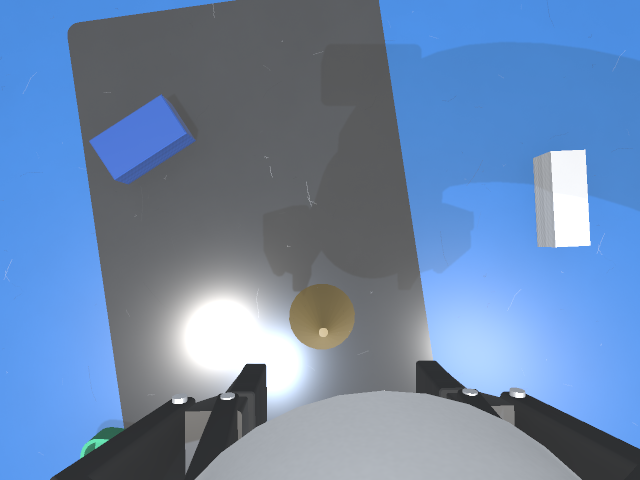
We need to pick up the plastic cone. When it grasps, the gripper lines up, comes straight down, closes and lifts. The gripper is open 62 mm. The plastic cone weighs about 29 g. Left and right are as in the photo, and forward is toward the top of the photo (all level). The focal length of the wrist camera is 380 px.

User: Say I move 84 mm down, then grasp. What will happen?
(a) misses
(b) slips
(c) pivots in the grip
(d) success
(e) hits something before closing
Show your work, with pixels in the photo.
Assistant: Open fingertips: [283, 339] and [380, 338]
Their height above the table: 31 mm
Way in: clear.
The fingers overlap it by 17 mm from their tips.
Width at the pads: 19 mm
Once gripped, the pads press on it about 25° from head-on.
Weight: about 29 g
Center of mass: [322, 320], 3 mm horizontally from the middle of where it's gripped
The pads can hold that.
Answer: d

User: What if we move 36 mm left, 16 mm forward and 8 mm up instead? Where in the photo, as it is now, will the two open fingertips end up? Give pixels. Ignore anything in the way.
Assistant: [171, 360] and [329, 358]

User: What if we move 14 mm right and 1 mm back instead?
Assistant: [300, 395] and [449, 392]

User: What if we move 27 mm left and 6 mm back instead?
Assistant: [202, 407] and [352, 404]

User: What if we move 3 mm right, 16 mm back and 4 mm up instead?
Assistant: [271, 437] and [425, 434]

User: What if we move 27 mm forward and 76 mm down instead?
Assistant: [282, 299] and [383, 297]

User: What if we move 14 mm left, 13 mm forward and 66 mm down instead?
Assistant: [257, 326] and [362, 325]

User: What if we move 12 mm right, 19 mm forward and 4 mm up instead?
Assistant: [295, 349] and [448, 346]

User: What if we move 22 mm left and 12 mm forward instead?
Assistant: [213, 362] and [363, 360]
